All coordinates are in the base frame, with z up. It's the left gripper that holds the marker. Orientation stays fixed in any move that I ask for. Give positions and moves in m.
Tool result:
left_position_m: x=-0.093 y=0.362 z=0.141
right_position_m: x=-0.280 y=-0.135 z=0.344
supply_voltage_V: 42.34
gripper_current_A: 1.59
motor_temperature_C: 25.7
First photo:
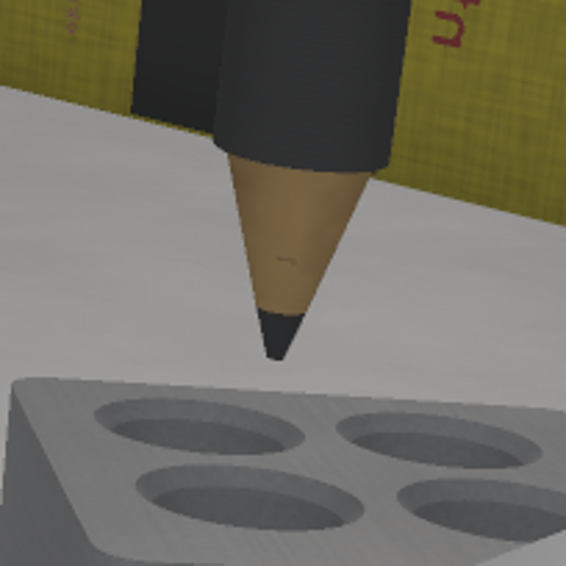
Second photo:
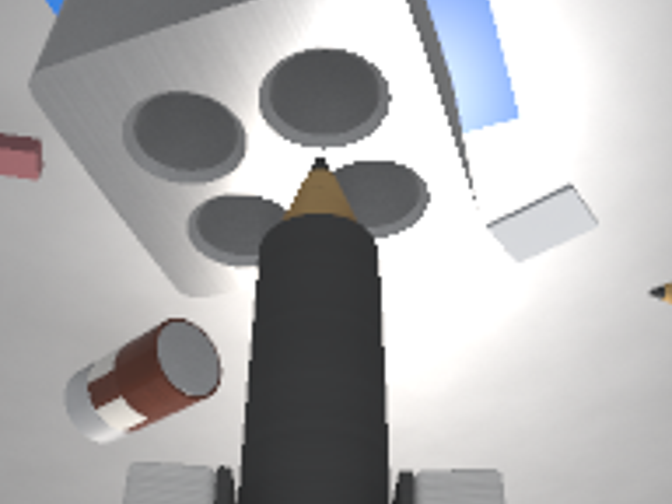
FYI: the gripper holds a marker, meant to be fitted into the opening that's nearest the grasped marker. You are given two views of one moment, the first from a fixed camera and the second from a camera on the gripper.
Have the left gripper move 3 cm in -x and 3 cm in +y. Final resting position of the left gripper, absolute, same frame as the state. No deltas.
x=-0.123 y=0.392 z=0.141
